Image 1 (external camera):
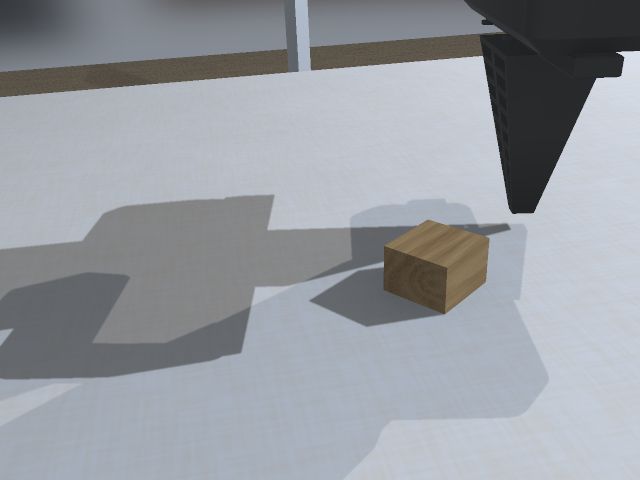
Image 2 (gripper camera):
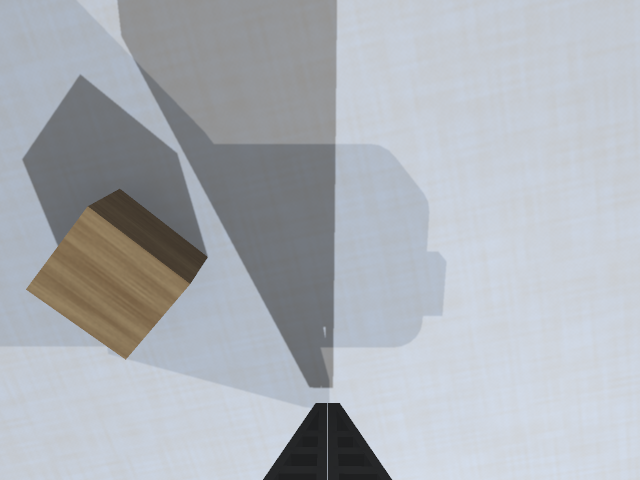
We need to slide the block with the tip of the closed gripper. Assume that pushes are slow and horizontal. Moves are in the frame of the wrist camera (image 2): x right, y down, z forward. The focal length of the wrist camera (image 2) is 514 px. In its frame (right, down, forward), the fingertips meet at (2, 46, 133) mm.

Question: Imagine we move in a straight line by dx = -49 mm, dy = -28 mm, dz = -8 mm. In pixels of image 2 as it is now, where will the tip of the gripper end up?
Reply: (124, 311)

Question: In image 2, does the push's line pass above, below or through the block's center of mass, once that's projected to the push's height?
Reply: Below it

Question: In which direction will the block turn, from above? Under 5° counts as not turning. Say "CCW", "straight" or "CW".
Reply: CW

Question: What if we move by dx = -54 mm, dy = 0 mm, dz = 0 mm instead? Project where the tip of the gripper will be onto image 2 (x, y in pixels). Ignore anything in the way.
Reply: (118, 417)

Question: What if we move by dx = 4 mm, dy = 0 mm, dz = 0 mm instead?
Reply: (342, 417)

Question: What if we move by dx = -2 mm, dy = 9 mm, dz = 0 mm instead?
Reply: (320, 452)
